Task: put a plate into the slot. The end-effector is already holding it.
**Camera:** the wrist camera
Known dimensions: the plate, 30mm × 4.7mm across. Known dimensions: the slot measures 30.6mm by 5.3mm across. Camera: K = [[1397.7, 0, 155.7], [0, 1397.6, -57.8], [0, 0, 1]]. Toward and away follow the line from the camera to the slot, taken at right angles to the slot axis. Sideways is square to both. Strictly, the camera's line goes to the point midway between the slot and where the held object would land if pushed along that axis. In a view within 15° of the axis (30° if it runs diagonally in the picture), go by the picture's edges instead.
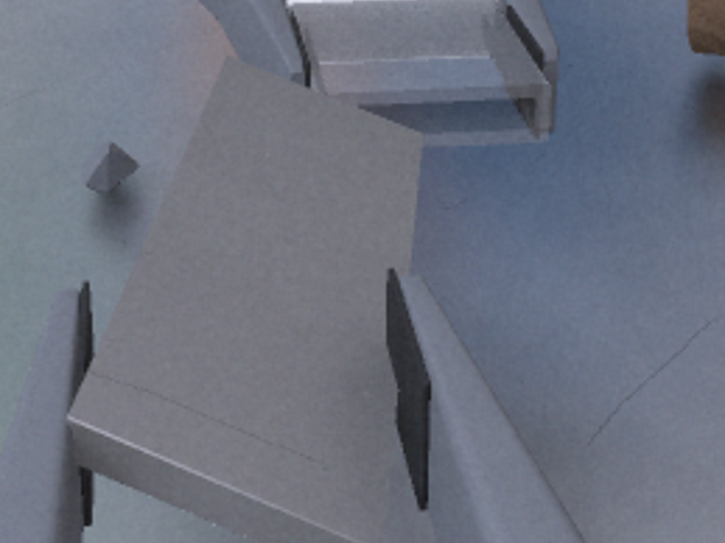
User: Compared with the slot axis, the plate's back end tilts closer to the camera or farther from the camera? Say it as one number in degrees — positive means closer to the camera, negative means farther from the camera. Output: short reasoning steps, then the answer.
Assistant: Tip at (319, 107)
50 mm back along its center line: (268, 297)
If it were straight, that would be at (375, 306)
The difference has a component of 35.3 px closer to the camera
At about 7.76 px/mm, that's 35.3 / 7.76 = 4.5 mm
Its back end leans asin(4.5 / 50) = 5° that way, so its tip points farther from the camera
Answer: 5
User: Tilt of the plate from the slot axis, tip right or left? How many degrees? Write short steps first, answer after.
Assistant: Tip at (319, 107)
50 mm back along its center line: (268, 297)
If it were straight, that would be at (375, 306)
The difference has a component of 96.5 px left
At about 8.98 px/mm, that's 96.5 / 8.98 = 10.7 mm
Its back end leans asin(10.7 / 50) = 12° that way, so its tip points right
Answer: 12° right
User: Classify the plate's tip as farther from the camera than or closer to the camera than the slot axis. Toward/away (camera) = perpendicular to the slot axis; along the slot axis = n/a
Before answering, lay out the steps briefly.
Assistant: Tip at (319, 107), slot at (433, 118)
Gap along the axis ≈ 6.0 mm
Pushed straight in, it lands at (314, 89)
Its miss has a component of 66.3 px closer to the camera
Scale that way ≈ 6.03 px/mm
Offset = 66.3 / 6.03 = 11.0 mm
Answer: Closer
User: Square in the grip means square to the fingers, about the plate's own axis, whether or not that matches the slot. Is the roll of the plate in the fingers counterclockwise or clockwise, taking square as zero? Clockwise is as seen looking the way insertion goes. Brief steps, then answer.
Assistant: Across its tip, its midline runs from (222, 68) to (417, 146)
Square in the fingers, that would run from (216, 101) to (424, 113)
So it's rolled about 21° clockwise
Answer: Clockwise
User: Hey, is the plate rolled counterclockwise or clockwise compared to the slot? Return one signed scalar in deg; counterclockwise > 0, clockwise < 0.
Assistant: -21
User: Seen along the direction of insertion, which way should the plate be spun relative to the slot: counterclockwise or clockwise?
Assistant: It should be spun counterclockwise.
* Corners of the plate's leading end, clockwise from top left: (227, 55), (423, 133), (411, 159), (217, 82)
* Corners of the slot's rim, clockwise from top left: (331, 106), (535, 97), (534, 129), (331, 138)
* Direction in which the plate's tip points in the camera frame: [0.22, -0.31, 0.92]
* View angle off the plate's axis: 26°
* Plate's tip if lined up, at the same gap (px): (441, 136)
